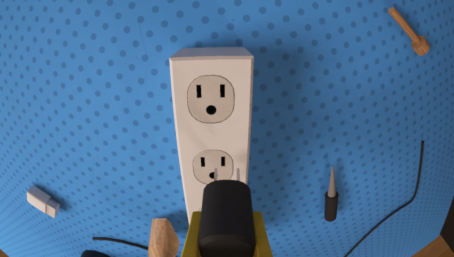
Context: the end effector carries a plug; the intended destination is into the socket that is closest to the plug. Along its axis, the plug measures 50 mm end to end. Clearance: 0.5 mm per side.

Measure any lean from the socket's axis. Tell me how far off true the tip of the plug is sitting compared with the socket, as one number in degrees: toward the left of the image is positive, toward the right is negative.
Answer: -3°

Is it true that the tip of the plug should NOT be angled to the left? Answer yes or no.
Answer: no

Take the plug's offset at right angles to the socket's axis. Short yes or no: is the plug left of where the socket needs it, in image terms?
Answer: No

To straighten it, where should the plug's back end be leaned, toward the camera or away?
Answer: It should be leaned toward the camera.
